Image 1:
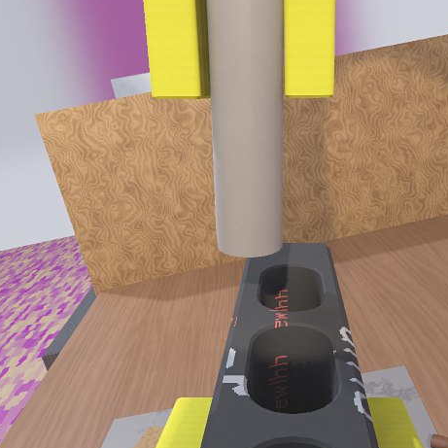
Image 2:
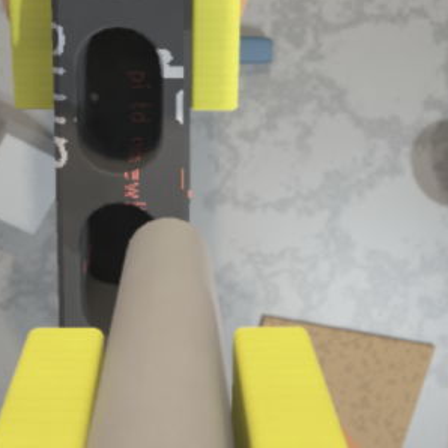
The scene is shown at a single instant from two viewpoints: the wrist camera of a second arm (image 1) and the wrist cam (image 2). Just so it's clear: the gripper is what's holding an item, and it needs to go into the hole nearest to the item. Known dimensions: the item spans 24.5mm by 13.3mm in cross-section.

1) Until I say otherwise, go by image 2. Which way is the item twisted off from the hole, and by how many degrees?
Counterclockwise, 10°

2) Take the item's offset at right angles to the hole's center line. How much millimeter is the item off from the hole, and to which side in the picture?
9 mm to the right

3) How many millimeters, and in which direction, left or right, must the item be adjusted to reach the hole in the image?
9 mm, left

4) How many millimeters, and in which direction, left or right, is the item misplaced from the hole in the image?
9 mm, right

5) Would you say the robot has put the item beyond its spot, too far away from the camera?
No

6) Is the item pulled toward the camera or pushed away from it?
pulled

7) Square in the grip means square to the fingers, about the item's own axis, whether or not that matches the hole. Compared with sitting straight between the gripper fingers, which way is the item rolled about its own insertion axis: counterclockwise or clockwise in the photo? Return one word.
counterclockwise

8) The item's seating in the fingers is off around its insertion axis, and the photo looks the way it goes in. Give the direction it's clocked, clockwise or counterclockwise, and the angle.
counterclockwise, 10°

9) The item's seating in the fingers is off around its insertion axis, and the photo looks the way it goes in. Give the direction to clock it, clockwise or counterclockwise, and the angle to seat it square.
clockwise, 10°

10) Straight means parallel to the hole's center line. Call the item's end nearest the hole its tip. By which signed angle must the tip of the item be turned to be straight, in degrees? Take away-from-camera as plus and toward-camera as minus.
-2°

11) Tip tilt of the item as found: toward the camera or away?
As found, the tip is tilted 2° away from the camera.

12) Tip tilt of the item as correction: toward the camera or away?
As correction, the tip should be tilted 2° toward the camera.
